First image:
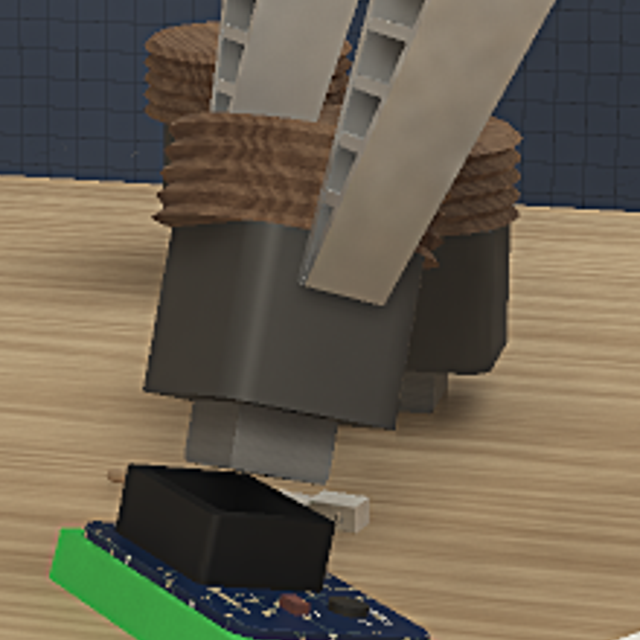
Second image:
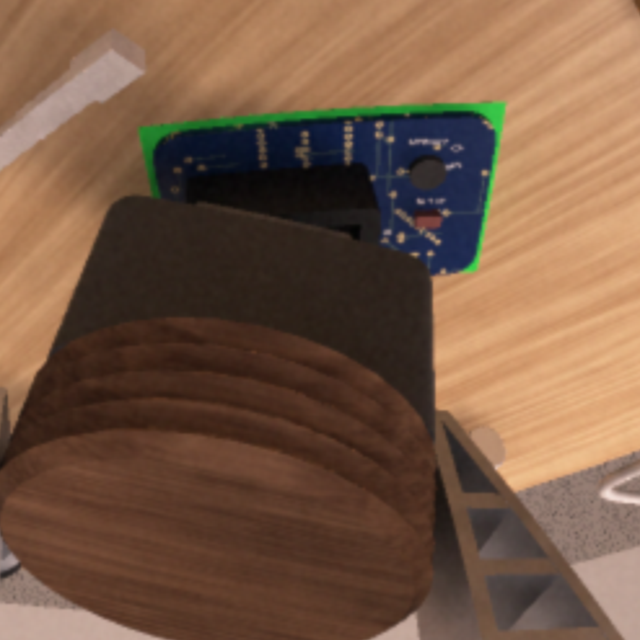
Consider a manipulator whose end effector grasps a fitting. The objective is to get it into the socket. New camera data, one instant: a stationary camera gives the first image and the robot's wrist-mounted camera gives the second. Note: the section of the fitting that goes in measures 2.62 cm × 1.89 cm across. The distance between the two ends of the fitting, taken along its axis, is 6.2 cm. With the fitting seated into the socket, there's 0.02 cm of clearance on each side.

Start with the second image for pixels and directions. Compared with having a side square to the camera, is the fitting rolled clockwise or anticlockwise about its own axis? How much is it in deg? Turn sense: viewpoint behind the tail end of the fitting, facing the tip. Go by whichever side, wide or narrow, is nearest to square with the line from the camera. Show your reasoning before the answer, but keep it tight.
Across its tip, its midline runs from x=194, y=242 to x=335, y=272
Square to the camera, that would run from x=194, y=244 to x=336, y=270
So it's rolled about 2° clockwise
Final answer: 2° clockwise

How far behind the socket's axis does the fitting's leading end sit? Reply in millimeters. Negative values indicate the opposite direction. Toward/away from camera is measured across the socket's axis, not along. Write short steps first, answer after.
The second image: tip at x=265, y=256, socket at x=286, y=268
The first image: tip at x=253, y=473, socket at x=230, y=493
Let g be the gap along the axis, d the offset away from the second image's camera, and s the offset to the right in the second image
s ≈ -3.5 mm
In the second image it looks -2.4 mm out along the axis: 0.71 g + 0.7 d + 0.01 s = -2.4
In the first image it looks 4.4 mm out along the axis: 0.98 g - 0.12 d - 0.17 s = 4.4
Solving: g = 3.1 mm, d = -6.5 mm
Final answer: -6.5

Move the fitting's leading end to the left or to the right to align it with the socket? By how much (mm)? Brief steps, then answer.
Tip at x=265, y=256, socket at x=286, y=268
Gap along the axis ≈ 3.1 mm
Pushed straight in, it lands at x=264, y=244
Its miss has a component of 19.4 px to the left
Scale that way ≈ 5.6 px/mm
Offset = 19.4 / 5.6 = 3.5 mm
Final answer: 3.5 mm right

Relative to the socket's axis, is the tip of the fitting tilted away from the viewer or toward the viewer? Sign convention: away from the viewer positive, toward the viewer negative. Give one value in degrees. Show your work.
If it were straight, the fitting would be seen about 45° from end-on
It's seen about 40° from end-on
Its tail end leans 45 - 40 = 5° toward the viewer, so its tip points away from the viewer
Final answer: +5

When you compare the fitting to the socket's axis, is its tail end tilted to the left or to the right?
Left

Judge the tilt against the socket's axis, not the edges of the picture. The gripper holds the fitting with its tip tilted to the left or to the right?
The tip is tilted to the right.

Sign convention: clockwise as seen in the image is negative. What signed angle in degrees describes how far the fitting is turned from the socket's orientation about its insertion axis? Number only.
-13

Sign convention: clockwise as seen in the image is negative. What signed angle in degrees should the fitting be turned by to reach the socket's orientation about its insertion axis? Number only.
13
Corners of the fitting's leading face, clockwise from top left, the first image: x=186, y=461, x=230, y=468, x=323, y=485, x=275, y=478
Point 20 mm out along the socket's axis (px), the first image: x=252, y=386
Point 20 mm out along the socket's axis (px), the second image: x=298, y=353
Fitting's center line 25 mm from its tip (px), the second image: x=246, y=361
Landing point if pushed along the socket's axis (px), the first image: x=250, y=489

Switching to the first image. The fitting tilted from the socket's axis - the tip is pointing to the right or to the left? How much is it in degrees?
2° right
